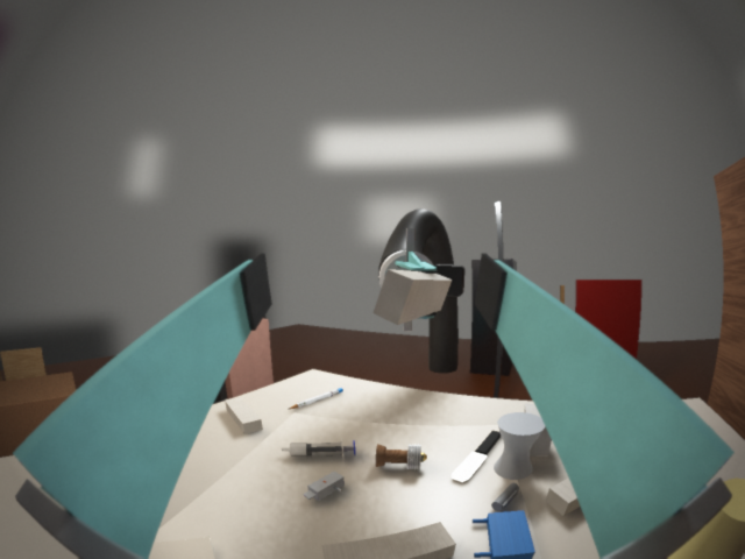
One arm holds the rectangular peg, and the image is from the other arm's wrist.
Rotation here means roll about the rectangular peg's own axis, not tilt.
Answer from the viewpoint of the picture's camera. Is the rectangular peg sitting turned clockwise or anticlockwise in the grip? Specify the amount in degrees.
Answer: 17.1° clockwise
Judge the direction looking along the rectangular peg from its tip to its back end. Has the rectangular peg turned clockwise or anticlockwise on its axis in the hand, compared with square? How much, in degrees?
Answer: 17.1° clockwise
